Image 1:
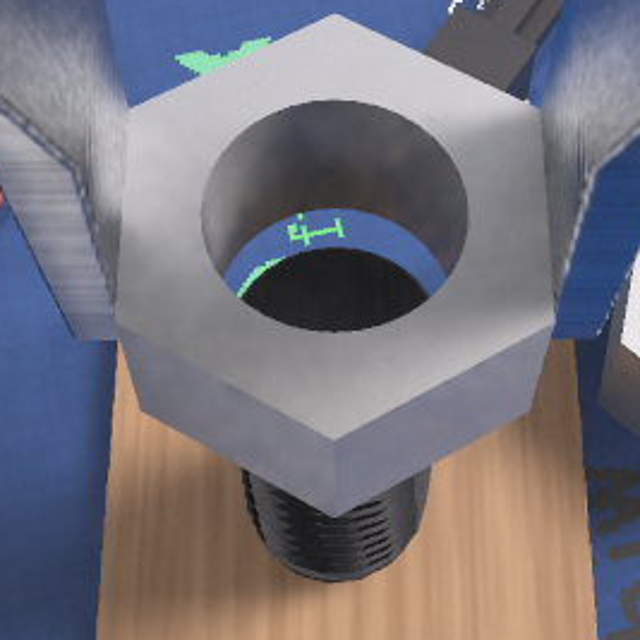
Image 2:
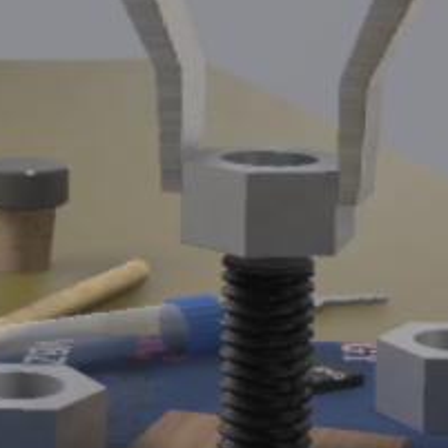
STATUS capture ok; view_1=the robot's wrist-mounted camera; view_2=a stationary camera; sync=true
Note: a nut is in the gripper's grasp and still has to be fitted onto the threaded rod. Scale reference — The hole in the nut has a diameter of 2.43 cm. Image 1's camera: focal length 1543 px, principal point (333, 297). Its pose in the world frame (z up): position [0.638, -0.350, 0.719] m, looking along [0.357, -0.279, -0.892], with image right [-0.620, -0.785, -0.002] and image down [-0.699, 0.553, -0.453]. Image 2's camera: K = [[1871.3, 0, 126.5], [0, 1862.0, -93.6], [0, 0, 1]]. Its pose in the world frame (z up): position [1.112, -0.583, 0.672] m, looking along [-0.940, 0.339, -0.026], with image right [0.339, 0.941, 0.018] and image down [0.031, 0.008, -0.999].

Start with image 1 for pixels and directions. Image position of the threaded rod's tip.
(335, 340)
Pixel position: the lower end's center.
(334, 311)
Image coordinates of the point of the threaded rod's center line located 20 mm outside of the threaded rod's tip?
(335, 248)
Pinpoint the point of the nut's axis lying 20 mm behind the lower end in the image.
(334, 213)
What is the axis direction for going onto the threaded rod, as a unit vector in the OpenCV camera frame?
[0.00, 0.45, 0.89]
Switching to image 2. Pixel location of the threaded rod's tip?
(268, 258)
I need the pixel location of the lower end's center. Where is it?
(267, 240)
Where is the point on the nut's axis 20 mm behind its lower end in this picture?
(269, 160)
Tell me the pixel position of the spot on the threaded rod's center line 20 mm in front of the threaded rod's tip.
(269, 178)
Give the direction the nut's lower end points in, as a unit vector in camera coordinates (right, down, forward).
[-0.02, 1.00, 0.03]
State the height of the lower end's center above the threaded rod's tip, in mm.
4.7 mm
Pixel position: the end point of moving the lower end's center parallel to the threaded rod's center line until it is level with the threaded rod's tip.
(267, 259)
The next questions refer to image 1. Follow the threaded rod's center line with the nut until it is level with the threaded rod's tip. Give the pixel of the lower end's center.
(334, 331)
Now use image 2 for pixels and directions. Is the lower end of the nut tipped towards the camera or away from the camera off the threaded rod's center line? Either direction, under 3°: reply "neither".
neither
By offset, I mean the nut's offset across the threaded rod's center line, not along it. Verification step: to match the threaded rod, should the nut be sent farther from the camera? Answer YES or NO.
YES
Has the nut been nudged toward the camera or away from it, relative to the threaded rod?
Toward it
